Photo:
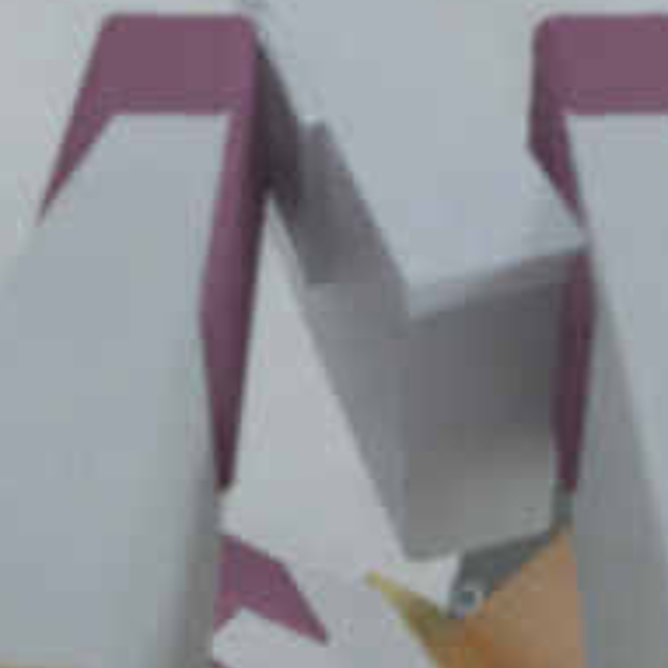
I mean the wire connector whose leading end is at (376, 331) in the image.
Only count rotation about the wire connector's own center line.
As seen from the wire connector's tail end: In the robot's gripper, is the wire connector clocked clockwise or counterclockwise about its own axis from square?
counterclockwise
